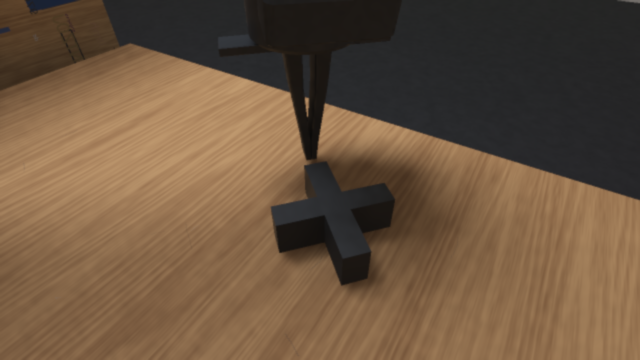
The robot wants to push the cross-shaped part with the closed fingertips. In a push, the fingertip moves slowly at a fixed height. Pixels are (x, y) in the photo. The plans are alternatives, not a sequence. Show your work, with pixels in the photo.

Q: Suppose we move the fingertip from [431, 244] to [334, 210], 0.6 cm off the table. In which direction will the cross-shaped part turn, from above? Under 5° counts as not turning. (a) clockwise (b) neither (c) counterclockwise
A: Center of mass: [333, 217]
Looking along the push, its line passes 1.3 cm right of the center of mass.
Pushing on the right turns it counterclockwise.
Answer: c

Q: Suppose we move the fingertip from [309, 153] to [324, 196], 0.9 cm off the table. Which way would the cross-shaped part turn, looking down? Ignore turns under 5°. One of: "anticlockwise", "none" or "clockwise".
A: Center of mass: [333, 217]
The line of the push goes through the center of mass.
That leaves almost no lever to turn it.
Answer: none

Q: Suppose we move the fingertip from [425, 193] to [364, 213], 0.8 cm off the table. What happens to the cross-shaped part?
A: Center of mass: [333, 217]
The line of the push goes through the center of mass.
That leaves almost no lever to turn it.
Answer: It slides along with almost no turn.

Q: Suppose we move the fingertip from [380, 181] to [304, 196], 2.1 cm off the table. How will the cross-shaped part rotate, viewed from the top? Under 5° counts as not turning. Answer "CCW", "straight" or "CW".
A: Center of mass: [333, 217]
Looking along the push, its line passes 1.9 cm right of the center of mass.
Pushing on the right turns it counterclockwise.
Answer: CCW

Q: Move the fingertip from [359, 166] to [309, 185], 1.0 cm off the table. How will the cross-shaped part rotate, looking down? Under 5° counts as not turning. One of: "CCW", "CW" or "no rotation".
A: Center of mass: [333, 217]
Looking along the push, its line passes 4.2 cm right of the center of mass.
Pushing on the right turns it counterclockwise.
Answer: CCW
